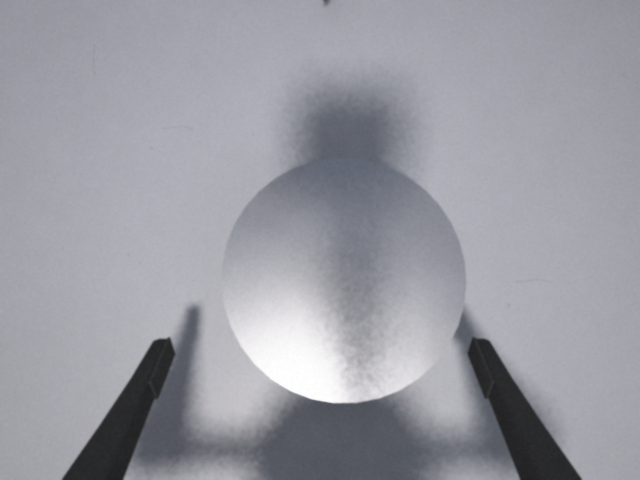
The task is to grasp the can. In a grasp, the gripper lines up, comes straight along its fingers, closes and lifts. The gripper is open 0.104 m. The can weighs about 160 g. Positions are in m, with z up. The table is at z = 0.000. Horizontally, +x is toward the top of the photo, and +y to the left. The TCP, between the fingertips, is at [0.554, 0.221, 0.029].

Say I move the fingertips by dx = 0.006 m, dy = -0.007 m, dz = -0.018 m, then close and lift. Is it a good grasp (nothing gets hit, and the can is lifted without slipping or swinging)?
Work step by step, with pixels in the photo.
Open fingertips: [209, 327] and [470, 326]
Their height above the table: 0.011 m
Way in: clear.
The fingers overlap it by 0.033 m from their tips.
Width at the pads: 0.077 m
Once gripped, the pads press on it about 20° from head-on.
Weight: about 160 g
Center of mass: [341, 277]
The pads can hold that.
Answer: Yes

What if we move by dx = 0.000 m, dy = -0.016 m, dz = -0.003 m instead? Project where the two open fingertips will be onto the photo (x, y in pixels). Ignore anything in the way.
[219, 344] and [510, 344]
